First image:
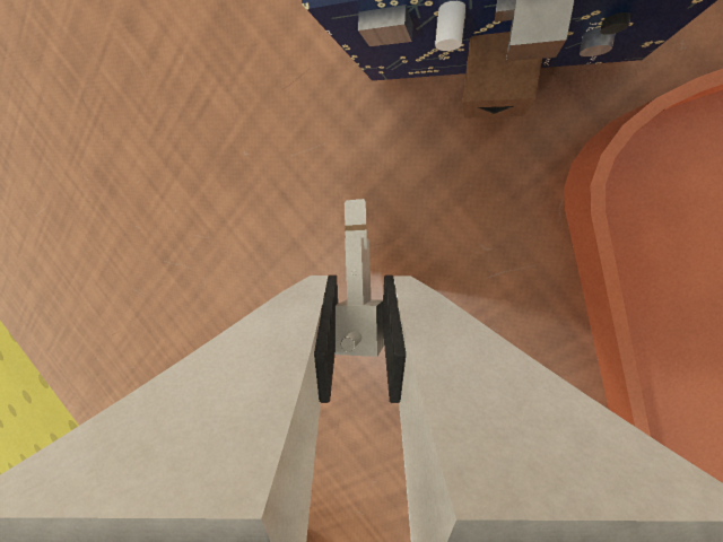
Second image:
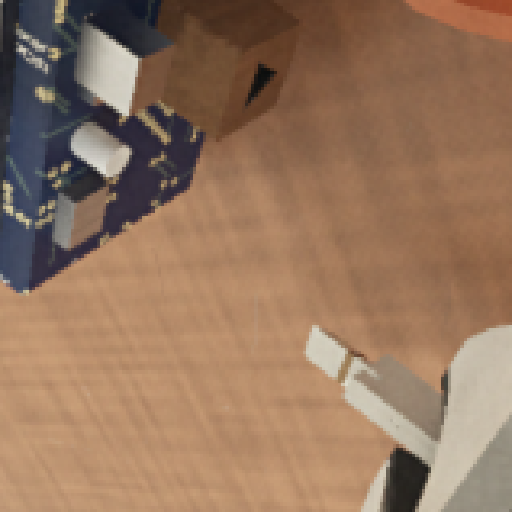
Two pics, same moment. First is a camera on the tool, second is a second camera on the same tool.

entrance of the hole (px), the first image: (495, 109)
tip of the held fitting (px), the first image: (356, 200)
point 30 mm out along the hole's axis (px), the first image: (475, 243)
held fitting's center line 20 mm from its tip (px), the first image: (358, 273)
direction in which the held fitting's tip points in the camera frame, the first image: [-0.03, -1.00, -0.04]
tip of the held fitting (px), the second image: (314, 336)
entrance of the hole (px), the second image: (260, 82)
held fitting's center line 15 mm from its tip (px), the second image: (388, 392)
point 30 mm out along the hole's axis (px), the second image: (450, 218)
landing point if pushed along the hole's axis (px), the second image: (203, 255)
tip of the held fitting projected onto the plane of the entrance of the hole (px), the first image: (359, 114)
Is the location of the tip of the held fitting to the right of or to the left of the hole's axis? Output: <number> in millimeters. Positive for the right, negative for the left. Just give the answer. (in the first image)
-31
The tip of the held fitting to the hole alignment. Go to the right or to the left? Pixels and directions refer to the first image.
right
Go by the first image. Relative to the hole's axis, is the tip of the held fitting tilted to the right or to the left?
left
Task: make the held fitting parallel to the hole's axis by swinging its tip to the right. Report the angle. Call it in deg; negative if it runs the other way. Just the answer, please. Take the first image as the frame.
7
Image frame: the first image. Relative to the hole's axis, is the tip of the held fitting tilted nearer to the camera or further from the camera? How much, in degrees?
12° further
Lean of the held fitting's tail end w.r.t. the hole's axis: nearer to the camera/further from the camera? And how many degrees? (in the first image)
12° nearer
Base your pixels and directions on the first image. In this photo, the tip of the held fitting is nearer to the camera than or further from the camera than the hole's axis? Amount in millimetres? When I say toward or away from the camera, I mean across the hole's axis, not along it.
6 mm further
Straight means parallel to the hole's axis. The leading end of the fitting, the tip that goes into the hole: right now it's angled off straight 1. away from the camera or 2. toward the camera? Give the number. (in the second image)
1
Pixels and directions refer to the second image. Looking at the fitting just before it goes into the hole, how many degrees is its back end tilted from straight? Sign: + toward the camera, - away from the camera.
+14°
